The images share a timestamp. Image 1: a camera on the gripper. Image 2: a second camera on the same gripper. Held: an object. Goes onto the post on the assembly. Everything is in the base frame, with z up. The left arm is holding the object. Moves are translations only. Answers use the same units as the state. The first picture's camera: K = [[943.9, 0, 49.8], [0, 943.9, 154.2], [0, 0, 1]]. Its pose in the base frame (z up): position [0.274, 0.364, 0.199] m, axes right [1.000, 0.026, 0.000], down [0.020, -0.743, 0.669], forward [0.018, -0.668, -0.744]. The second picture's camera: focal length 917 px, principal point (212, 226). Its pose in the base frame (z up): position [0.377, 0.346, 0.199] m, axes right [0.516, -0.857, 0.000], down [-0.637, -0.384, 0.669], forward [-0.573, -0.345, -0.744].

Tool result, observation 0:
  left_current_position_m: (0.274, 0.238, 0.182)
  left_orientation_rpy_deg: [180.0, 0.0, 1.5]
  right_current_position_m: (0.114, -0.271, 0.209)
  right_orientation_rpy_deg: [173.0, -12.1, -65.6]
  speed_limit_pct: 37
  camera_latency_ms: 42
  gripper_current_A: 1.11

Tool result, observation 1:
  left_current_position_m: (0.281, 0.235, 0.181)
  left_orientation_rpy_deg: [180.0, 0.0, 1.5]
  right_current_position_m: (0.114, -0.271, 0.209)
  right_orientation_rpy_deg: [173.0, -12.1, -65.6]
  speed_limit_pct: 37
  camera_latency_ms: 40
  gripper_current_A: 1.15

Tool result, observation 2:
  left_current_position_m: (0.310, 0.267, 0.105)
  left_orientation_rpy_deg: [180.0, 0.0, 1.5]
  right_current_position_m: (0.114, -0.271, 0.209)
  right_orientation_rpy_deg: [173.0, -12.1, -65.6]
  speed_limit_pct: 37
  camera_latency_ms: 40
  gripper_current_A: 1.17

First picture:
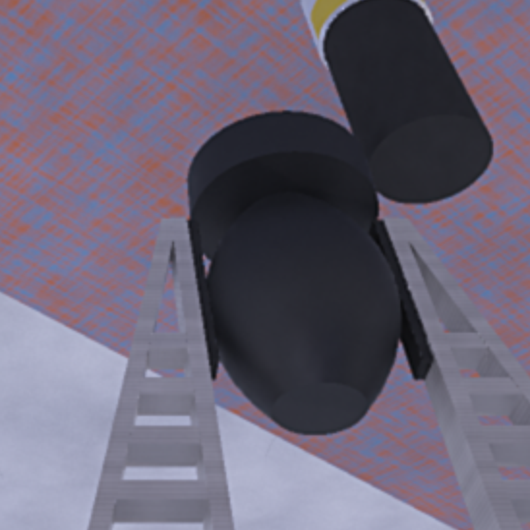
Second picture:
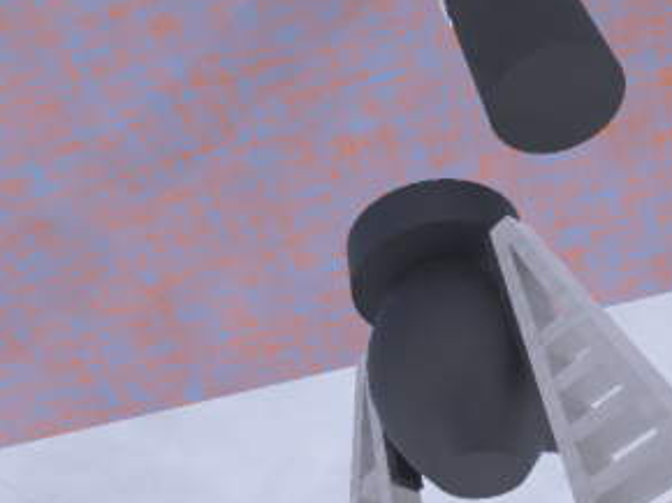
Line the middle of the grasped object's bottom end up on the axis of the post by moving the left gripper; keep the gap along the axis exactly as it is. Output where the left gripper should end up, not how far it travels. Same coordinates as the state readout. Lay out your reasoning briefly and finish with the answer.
Now at (0.310, 0.267, 0.105)
Move by (0.027, -0.002, 0.000)
x: 0.310 + 0.027 = 0.337
y: 0.267 - 0.002 = 0.265
z: 0.105 + 0.000 = 0.105
Final answer: (0.337, 0.265, 0.105)

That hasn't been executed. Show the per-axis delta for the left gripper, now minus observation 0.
(0.036, 0.029, -0.077)

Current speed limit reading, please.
37%
